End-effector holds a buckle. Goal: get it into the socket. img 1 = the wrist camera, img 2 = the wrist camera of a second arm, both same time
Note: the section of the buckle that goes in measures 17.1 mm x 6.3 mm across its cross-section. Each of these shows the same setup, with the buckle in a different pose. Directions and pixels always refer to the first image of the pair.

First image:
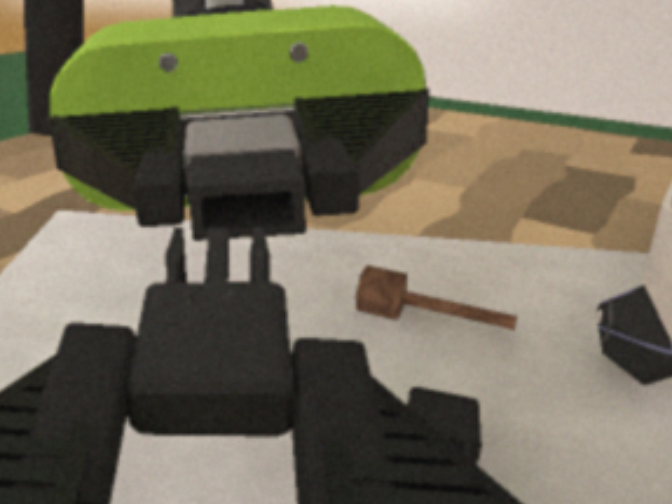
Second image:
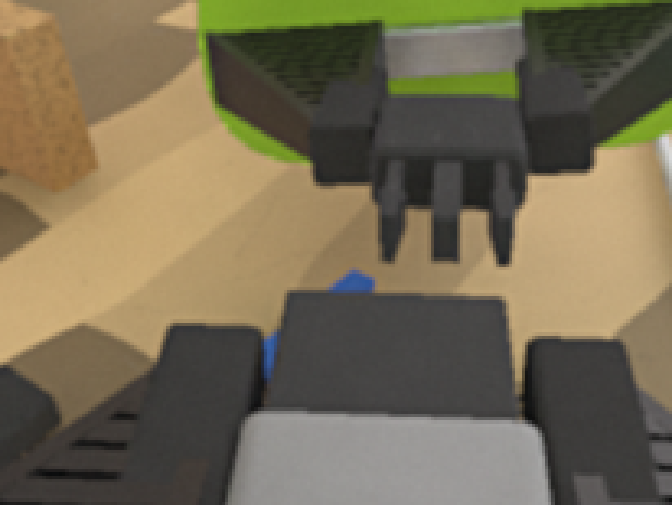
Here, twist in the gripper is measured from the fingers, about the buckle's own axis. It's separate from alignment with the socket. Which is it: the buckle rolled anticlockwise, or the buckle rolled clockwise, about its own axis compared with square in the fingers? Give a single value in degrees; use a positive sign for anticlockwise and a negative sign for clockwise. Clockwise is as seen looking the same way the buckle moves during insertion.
5
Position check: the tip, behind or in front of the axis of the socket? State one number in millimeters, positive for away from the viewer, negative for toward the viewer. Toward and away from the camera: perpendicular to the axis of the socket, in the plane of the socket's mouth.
-1.3
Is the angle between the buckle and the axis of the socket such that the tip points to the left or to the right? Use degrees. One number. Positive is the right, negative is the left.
3
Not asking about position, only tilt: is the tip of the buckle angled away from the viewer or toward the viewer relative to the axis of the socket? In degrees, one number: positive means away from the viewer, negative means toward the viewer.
-7
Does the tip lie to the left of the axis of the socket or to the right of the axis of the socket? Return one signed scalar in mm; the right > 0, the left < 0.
-5.6
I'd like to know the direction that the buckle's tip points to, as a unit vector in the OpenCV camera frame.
[0.06, -0.49, 0.87]

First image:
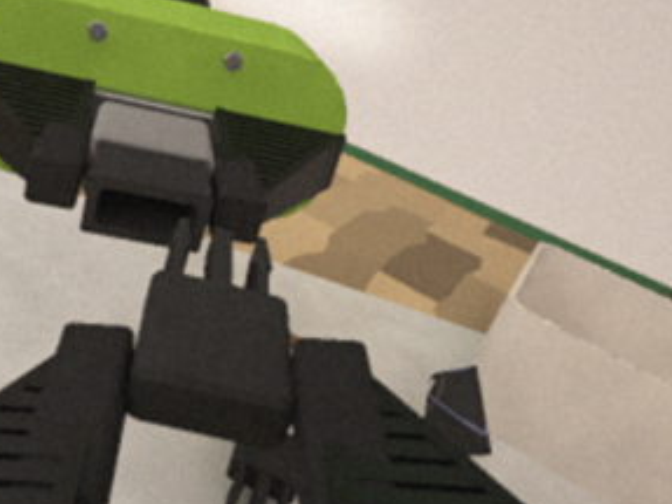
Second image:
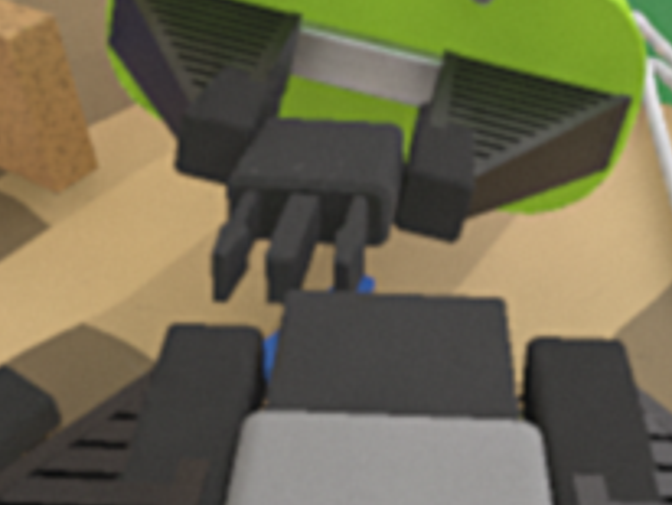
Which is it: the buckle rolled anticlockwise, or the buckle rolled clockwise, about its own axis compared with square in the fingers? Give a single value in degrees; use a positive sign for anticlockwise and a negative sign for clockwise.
-12
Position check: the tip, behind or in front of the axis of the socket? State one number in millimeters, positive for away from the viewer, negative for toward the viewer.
2.7
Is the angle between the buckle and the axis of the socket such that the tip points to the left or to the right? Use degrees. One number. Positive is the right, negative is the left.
6
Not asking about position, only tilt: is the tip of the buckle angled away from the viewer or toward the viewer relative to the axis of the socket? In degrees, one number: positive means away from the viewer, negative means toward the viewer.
-5
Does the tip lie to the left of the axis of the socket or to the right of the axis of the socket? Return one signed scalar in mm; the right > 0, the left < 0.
12.6
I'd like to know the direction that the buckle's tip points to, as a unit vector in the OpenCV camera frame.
[0.06, -0.49, 0.87]

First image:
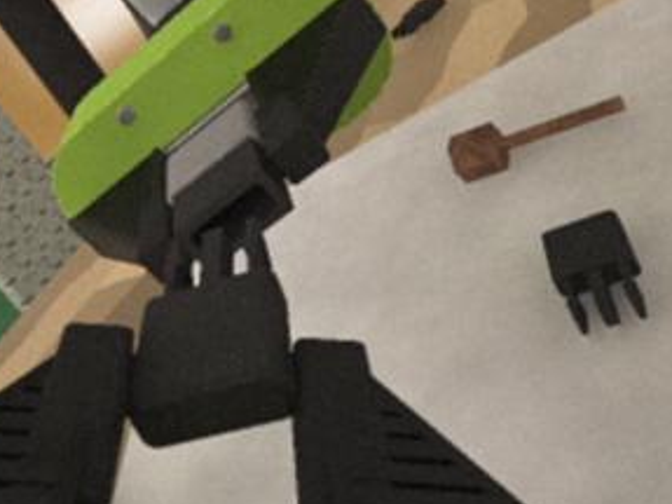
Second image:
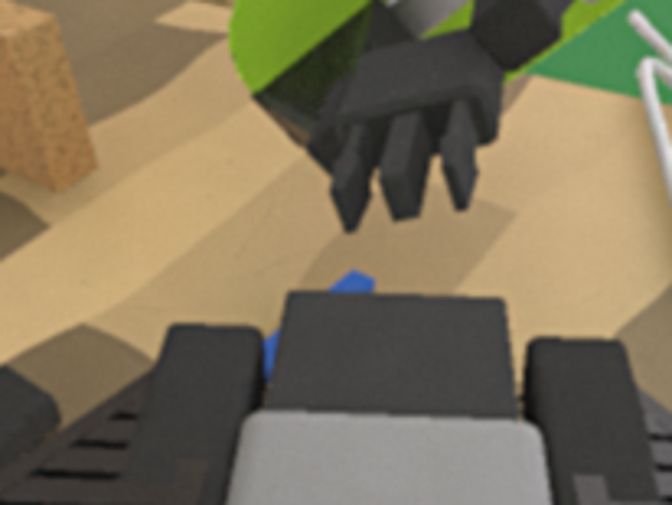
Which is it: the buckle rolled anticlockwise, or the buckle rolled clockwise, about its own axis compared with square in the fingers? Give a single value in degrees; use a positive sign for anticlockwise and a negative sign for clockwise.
23
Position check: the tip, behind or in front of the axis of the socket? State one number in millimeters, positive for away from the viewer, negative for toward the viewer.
-5.0
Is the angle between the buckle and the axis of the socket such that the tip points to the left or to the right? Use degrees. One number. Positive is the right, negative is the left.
5
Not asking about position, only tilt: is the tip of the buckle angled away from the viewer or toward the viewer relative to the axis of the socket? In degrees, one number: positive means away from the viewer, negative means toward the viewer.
-4
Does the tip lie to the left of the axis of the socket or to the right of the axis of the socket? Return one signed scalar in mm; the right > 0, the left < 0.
-3.1
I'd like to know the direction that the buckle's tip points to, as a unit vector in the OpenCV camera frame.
[0.06, -0.49, 0.87]
